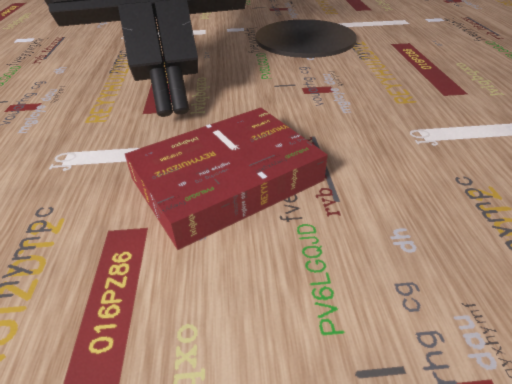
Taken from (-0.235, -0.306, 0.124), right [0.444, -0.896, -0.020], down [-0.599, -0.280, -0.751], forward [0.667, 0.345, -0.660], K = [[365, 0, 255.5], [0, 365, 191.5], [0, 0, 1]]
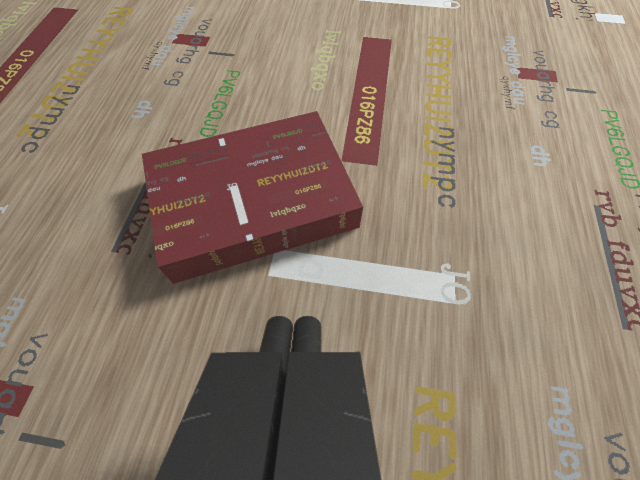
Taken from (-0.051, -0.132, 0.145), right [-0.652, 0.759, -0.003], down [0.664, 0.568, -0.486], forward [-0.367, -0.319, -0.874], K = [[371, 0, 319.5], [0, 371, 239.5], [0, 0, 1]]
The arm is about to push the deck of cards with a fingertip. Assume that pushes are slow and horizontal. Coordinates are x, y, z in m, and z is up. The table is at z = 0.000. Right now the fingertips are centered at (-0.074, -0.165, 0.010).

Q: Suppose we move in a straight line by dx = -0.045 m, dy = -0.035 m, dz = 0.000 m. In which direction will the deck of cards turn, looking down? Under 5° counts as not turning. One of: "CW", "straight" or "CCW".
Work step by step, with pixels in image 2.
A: The push goes from (293, 325) to (303, 198).
In image 2, it goes mostly up.
The center of mass is at (250, 190).
The push's line passes right of the center of mass.
Pushing up, right of the center of mass, turns it counterclockwise.
Answer: CCW

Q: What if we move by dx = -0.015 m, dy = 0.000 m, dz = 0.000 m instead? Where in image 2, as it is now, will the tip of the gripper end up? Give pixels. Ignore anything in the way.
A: (319, 296)

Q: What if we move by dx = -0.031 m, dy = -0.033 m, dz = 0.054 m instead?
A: (270, 127)

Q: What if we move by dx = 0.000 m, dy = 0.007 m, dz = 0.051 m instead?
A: (301, 284)
